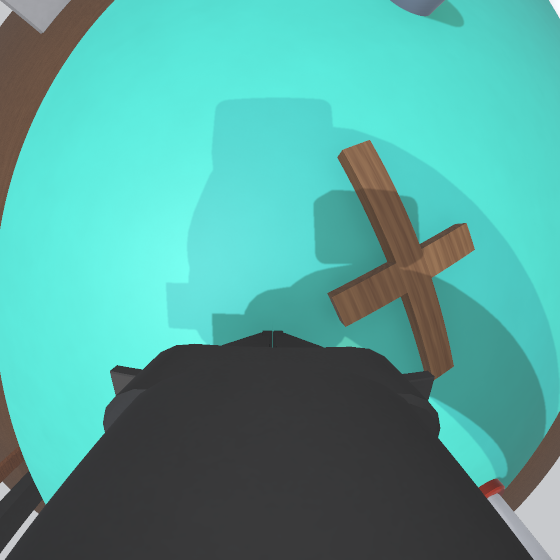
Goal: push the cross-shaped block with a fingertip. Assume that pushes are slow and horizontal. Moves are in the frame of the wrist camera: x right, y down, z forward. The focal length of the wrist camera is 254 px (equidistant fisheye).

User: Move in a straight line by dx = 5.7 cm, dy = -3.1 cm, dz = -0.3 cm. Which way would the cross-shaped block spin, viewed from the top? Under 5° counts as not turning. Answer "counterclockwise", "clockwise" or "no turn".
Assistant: no turn
